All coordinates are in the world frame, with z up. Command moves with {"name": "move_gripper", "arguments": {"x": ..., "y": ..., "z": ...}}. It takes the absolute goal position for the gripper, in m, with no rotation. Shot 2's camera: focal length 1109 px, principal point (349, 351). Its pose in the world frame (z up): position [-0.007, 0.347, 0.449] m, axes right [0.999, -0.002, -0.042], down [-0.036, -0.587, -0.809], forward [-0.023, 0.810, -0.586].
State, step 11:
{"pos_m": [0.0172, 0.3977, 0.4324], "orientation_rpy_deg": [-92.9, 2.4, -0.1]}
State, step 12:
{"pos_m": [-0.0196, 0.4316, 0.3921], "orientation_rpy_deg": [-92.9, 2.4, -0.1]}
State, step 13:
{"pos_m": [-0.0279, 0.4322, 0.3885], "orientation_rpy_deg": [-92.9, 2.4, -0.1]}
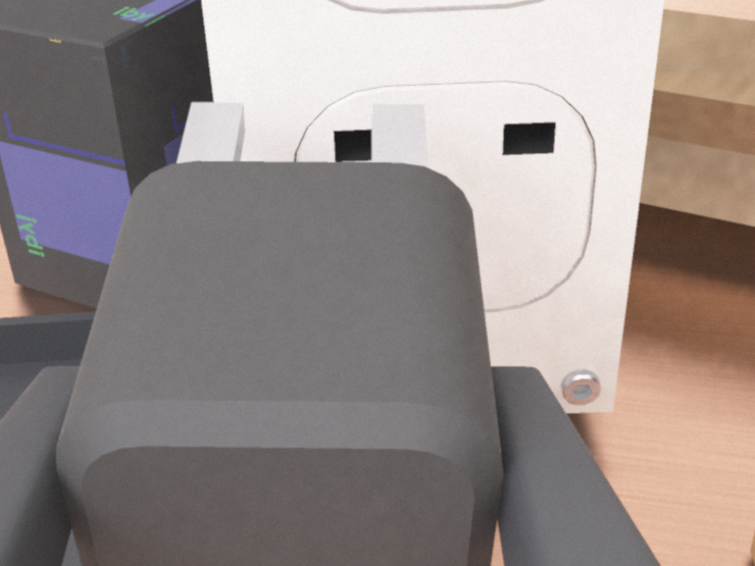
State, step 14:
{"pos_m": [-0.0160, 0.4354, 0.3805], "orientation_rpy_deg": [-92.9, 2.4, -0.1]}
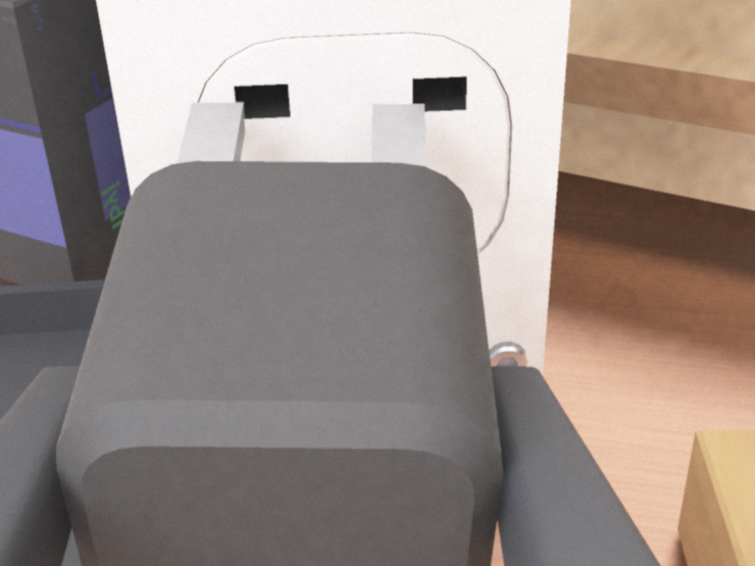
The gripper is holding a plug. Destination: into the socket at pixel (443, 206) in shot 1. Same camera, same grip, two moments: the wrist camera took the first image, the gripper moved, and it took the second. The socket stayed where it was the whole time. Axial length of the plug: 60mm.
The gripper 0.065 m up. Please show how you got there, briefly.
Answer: Now at [-0.0160, 0.4354, 0.3805]
Move by [0.0000, 0.0000, 0.0650]
x: -0.0160 + 0.0000 = -0.0160
y: 0.4354 + 0.0000 = 0.4354
z: 0.3805 + 0.0650 = 0.4455
Answer: {"name": "move_gripper", "arguments": {"x": -0.0160, "y": 0.4354, "z": 0.4455}}
